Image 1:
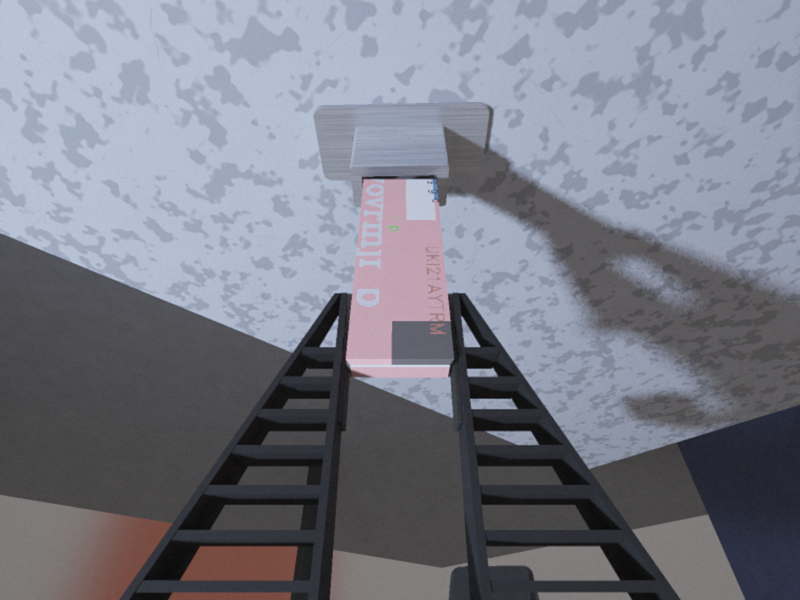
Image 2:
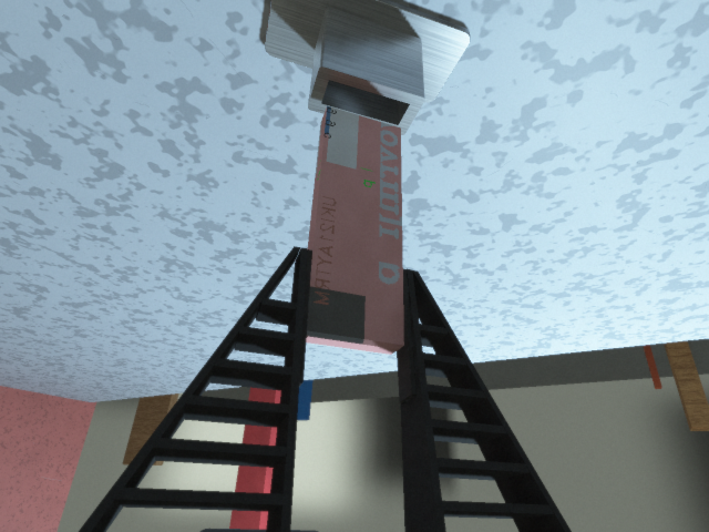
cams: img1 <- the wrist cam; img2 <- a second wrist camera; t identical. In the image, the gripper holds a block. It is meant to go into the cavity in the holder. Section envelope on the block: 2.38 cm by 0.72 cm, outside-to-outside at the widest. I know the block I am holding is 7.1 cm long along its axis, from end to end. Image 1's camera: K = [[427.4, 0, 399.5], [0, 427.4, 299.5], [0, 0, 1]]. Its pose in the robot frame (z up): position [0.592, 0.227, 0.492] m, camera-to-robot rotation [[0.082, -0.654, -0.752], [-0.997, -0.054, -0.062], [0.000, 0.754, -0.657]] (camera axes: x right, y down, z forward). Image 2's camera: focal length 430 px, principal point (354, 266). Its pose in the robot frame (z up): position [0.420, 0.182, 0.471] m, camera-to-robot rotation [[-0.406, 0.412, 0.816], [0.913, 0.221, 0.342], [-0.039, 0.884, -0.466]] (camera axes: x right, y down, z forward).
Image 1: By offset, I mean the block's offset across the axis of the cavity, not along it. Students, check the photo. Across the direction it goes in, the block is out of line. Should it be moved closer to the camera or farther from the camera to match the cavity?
Farther

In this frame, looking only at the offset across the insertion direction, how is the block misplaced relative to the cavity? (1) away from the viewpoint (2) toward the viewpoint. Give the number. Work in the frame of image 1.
2

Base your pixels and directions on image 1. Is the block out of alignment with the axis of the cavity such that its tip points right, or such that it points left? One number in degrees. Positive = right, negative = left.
0
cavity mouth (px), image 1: (399, 187)
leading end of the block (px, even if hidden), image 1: (400, 187)
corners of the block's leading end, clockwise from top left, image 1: (366, 180), (433, 180), (432, 194), (367, 194)
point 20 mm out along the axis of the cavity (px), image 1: (399, 224)
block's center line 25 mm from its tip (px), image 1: (400, 236)
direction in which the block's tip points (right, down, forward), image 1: [0.00, -0.75, 0.66]
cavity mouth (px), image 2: (365, 103)
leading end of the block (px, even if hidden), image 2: (360, 123)
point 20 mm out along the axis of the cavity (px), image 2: (363, 153)
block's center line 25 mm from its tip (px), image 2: (358, 187)
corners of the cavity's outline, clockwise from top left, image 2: (328, 79), (410, 104), (398, 125), (321, 103)
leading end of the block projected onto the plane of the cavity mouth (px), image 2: (361, 111)
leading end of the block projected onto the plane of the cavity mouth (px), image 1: (400, 178)
